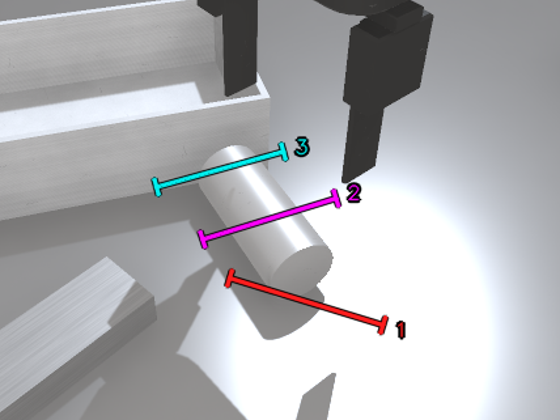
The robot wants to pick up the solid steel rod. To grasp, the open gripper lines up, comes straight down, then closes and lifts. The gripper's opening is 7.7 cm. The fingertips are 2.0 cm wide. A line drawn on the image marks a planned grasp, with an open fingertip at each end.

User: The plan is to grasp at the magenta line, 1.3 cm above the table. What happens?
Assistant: It's held firmly, and lifts cleanly.
